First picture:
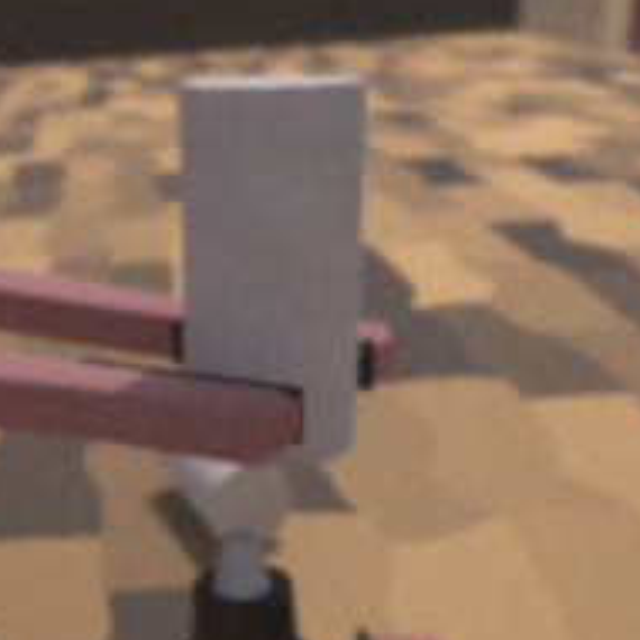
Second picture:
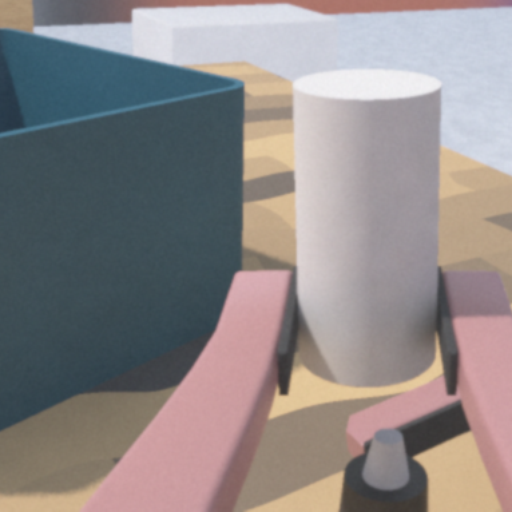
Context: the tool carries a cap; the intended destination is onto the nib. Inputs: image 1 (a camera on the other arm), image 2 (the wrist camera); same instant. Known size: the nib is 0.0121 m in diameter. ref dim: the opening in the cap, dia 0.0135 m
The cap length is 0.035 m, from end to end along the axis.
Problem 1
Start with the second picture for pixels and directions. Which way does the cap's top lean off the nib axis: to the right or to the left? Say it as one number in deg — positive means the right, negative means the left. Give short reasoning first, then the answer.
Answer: Leading end at x=367, y=354
30 mm back along its center line: x=367, y=124
If it were straight, that would be at x=379, y=125
The difference has a component of 12.7 px to the left
At about 8.46 px/mm, that's 12.7 / 8.46 = 1.5 mm
Its top leans asin(1.5 / 30) = 3° that way, so its leading end points to the right
Answer: -3
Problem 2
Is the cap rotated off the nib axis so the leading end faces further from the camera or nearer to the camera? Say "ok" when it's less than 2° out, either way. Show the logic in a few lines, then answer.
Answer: Leading end at x=367, y=354
30 mm back along its center line: x=367, y=124
If it were straight, that would be at x=379, y=125
The difference has a component of 0.6 px further from the camera
At about 2.15 px/mm, that's 0.6 / 2.15 = 0.3 mm
Its top leans asin(0.3 / 30) = 1° that way, so its leading end points nearer to the camera
Answer: ok
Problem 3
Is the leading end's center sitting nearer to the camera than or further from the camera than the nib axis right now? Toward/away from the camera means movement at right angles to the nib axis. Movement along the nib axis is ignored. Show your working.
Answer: The second picture: leading end at x=367, y=354, nib at x=388, y=436
The first picture: leading end at x=269, y=438, nib at x=240, y=536
Let g be the gap along the axis, d the offset away from the second picture's camera, and s the offset to the right in the second picture
s ≈ -3.2 mm
In the second picture it looks 9.7 mm out along the axis: 0.84 g + 0.54 d + 0.01 s = 9.7
In the first picture it looks 3.4 mm across the axis (right is positive): 0.86 d - 0.5 s = 3.4
Solving: g = 10.2 mm, d = 2.1 mm
Answer: Further
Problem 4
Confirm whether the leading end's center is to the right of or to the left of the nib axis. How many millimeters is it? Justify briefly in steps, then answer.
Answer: Leading end at x=367, y=354, nib at x=388, y=436
Gap along the axis ≈ 10.3 mm
Pushed straight on, it lands at x=363, y=425
Its miss has a component of 25.2 px to the left
Scale that way ≈ 7.76 px/mm
Offset = 25.2 / 7.76 = 3.2 mm
Answer: Left, 3.2 mm
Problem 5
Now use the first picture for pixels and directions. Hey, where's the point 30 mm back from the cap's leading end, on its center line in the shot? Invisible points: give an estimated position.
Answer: x=271, y=137
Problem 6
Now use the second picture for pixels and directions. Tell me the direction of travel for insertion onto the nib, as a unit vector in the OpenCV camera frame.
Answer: [-0.05, 0.96, 0.28]
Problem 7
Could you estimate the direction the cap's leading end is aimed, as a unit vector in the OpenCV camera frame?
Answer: [0.00, 0.96, 0.27]
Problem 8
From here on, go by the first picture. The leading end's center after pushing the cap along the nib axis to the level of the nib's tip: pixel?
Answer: x=272, y=528
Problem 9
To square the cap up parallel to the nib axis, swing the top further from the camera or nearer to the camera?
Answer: Nearer
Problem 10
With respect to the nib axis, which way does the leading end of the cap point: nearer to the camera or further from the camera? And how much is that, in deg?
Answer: Nearer, 2°
